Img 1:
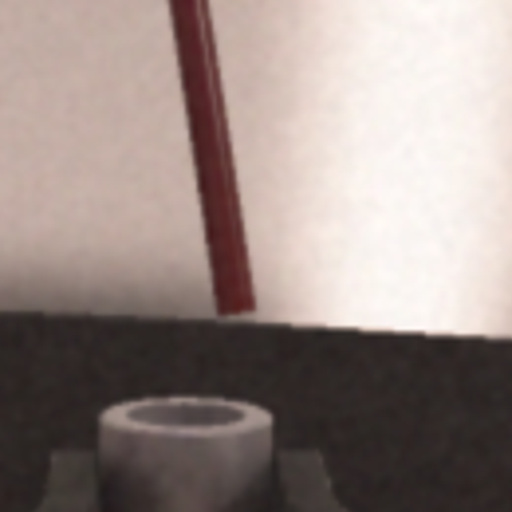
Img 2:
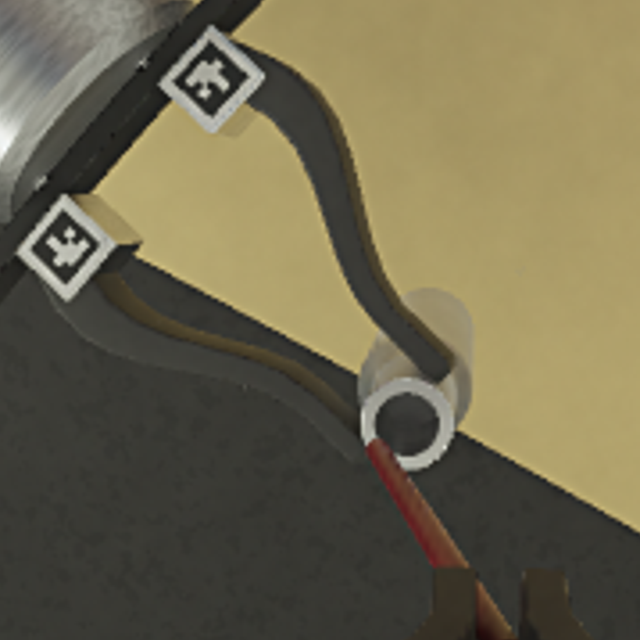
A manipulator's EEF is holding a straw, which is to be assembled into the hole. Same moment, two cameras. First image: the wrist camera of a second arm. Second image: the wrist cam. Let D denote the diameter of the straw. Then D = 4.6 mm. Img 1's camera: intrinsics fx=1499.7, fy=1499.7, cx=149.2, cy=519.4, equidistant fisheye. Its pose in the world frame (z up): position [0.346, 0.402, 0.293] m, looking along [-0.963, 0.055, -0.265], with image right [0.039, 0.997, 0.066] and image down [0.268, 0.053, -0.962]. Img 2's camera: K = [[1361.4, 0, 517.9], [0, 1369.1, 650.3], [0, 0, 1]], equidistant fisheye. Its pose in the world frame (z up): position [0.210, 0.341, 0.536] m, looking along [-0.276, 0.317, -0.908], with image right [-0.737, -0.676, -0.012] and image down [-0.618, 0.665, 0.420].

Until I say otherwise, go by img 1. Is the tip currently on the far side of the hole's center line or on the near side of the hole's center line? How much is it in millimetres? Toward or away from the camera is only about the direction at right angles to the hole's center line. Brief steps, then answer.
Img 1: tip at (237, 314), hole at (186, 414)
Img 2: tip at (377, 449), hole at (406, 424)
Let g be the gap along the axis, d the offset away from img 1's camera, and s the offset to the right in img 1
s ≈ 5.6 mm
In img 1 it looks 11.2 mm out along the axis: 0.98 g + 0.2 d = 11.2
In img 2 it looks -4.7 mm across the axis (right is positive): 0.84 d - 0.55 s = -4.7
Solving: g = 11.8 mm, d = -1.9 mm
=> Near side, 1.9 mm
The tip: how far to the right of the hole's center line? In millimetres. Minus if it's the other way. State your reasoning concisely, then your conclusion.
Tip at (237, 314), hole at (186, 414)
Gap along the axis ≈ 11.9 mm
Pushed straight in, it lands at (235, 418)
Its miss has a component of 49.6 px right
Scale that way ≈ 8.79 px/mm
Offset = 49.6 / 8.79 = 5.6 mm
=> 5.6
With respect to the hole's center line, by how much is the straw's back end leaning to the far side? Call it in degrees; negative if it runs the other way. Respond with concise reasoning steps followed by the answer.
If it were straight, the straw would be seen about 82° from end-on
It's seen about 90° from end-on
Its back end leans 90 - 82 = 8° to the far side, so its tip points to the near side
=> 8
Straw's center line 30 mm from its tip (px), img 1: (196, 51)
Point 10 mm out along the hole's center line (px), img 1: (186, 328)
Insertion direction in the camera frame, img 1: [0.00, 0.96, 0.27]
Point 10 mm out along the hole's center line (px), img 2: (404, 435)
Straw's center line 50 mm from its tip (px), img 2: (417, 513)
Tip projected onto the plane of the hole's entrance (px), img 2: (381, 436)
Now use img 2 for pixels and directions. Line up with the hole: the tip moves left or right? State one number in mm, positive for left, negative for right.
-5.5
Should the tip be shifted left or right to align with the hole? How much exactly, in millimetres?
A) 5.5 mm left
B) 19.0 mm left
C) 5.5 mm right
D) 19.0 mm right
C
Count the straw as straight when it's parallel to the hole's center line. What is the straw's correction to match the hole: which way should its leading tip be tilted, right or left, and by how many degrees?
Right, 12 degrees
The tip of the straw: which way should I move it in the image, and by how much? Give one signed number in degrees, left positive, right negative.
-12°
